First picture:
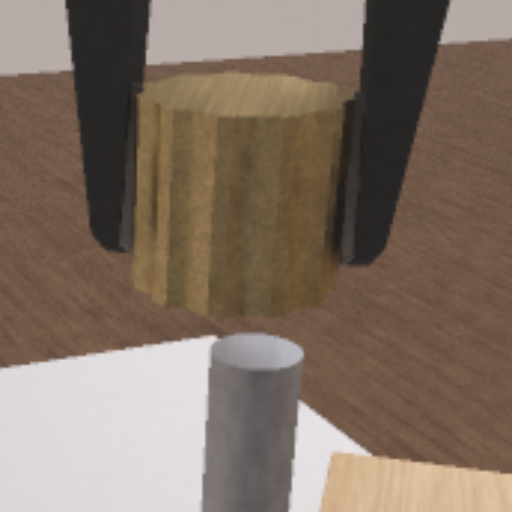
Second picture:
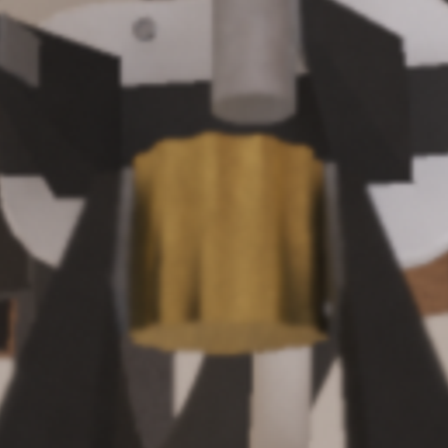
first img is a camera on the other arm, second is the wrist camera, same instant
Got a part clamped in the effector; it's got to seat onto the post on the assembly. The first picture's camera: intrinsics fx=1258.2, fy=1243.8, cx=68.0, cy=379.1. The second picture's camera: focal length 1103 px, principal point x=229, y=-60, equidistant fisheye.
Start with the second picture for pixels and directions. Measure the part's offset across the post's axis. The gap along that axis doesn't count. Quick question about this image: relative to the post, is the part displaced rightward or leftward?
It's displaced leftward.
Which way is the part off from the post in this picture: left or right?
left
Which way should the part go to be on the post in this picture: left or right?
right
